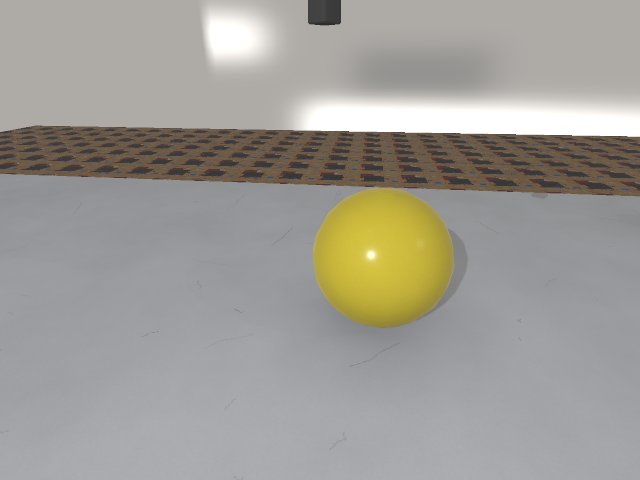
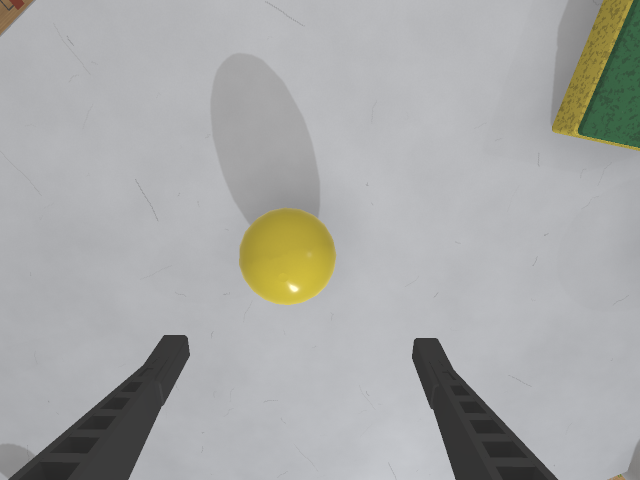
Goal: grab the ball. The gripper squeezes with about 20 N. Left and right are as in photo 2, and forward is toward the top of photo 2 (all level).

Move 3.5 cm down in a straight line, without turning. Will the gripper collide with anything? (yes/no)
no
